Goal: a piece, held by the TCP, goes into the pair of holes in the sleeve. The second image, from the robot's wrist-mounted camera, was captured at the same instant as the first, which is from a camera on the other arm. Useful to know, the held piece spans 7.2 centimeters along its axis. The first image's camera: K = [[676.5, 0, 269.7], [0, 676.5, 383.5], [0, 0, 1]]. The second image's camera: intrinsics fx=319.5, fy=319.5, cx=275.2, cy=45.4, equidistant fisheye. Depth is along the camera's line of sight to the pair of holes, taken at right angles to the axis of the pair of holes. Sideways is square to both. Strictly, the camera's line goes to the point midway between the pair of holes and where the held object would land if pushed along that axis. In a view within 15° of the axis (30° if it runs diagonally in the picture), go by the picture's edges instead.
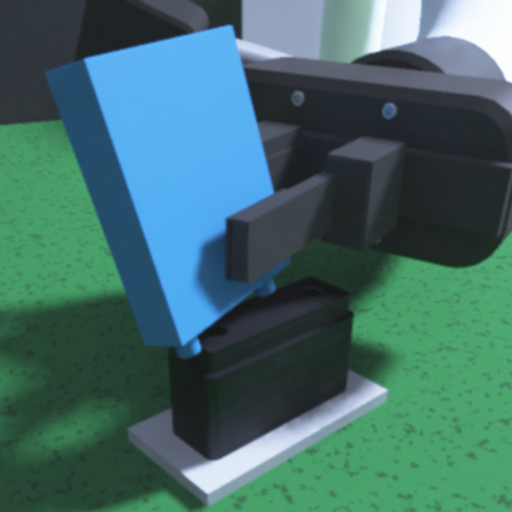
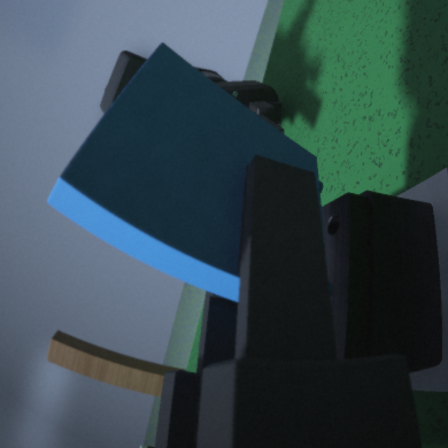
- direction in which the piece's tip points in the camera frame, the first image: [0.25, 0.87, 0.44]
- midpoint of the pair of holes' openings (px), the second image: (330, 284)
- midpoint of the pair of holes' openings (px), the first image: (266, 310)

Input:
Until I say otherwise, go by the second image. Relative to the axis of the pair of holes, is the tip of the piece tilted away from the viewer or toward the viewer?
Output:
away

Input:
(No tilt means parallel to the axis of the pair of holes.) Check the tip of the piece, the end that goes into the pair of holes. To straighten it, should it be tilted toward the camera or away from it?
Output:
Toward the camera
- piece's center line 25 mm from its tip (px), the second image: (260, 204)

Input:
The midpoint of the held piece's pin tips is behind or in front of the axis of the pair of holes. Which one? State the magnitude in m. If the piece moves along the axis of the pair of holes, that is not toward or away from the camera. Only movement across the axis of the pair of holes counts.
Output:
0.006 m behind

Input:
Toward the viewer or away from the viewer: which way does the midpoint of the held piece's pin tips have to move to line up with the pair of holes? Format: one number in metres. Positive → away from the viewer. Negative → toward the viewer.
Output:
-0.006
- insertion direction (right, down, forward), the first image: [-0.03, 0.84, 0.55]
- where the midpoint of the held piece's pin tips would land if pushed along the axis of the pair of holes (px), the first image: (230, 329)
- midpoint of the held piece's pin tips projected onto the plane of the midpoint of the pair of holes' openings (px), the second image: (328, 237)
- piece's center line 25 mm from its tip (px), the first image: (205, 236)
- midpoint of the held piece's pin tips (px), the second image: (321, 235)
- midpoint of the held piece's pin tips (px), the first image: (230, 321)
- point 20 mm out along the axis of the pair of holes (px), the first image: (268, 247)

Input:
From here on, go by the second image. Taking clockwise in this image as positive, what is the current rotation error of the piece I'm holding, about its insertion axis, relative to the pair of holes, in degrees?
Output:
-16°

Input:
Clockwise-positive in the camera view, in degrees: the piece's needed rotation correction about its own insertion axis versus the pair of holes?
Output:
16°

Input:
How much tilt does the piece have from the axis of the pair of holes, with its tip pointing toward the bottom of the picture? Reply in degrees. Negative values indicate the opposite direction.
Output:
+11

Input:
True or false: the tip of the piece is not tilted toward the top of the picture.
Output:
True
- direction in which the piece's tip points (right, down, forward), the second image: [0.74, 0.62, 0.26]

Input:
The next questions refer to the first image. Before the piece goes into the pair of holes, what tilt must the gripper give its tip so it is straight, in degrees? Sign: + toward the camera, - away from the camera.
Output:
-7°

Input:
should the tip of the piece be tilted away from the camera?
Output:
yes
